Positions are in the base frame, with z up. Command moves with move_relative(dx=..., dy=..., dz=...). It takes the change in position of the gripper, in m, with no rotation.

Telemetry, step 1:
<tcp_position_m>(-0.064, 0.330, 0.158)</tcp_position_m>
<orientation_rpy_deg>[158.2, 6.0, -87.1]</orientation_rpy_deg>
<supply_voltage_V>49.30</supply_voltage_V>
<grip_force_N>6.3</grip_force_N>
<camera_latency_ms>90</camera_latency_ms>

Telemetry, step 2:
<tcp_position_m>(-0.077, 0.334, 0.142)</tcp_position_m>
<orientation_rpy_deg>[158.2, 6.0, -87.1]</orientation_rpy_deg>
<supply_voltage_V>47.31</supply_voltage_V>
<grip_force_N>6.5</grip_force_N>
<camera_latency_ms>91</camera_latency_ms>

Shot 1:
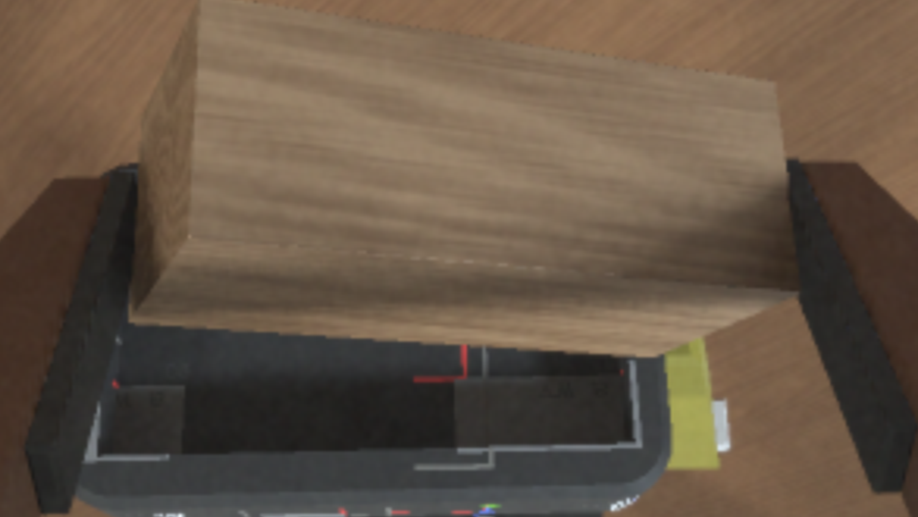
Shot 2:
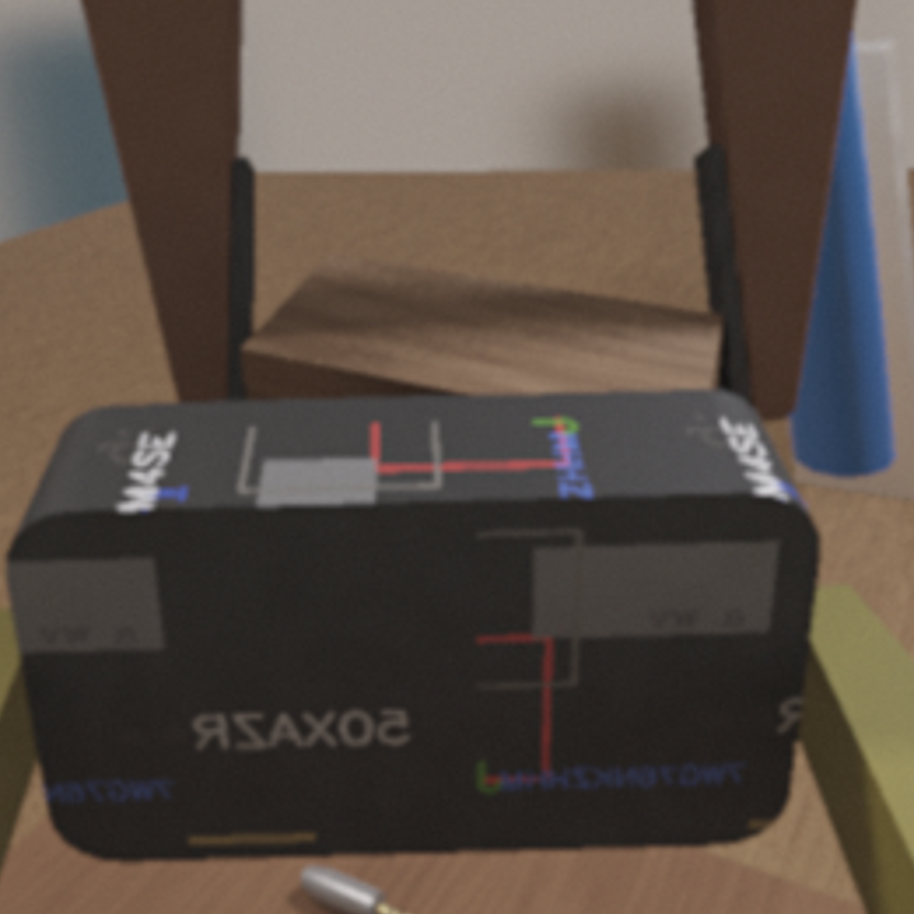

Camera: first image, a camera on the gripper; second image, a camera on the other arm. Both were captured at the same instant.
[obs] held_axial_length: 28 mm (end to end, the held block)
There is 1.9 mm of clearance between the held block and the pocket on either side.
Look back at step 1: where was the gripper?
(-0.064, 0.330, 0.158)
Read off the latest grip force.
6.5 N
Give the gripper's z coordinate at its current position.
0.142
